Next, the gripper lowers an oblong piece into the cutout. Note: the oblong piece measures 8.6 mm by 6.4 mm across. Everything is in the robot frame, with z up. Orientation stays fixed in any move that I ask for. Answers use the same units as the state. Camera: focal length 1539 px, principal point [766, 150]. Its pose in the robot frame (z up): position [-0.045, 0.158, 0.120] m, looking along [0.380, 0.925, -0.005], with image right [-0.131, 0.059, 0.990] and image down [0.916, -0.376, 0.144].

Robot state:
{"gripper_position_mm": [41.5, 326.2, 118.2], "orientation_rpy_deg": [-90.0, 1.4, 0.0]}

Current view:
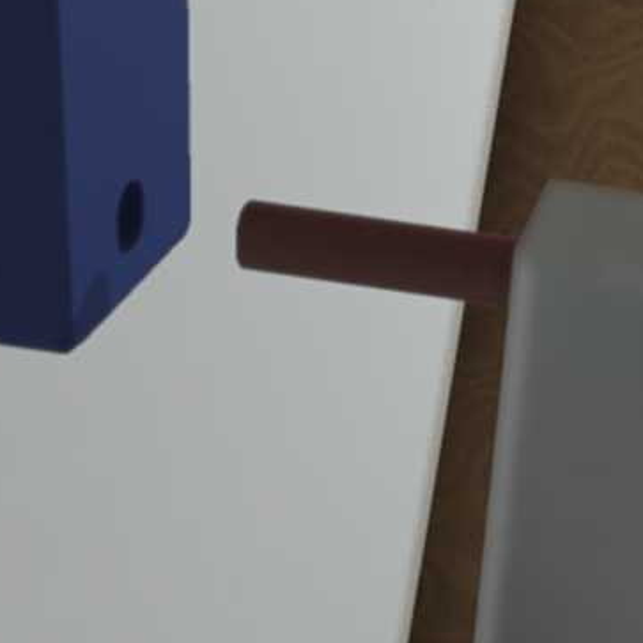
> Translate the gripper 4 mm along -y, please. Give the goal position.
[41.5, 322.2, 118.2]
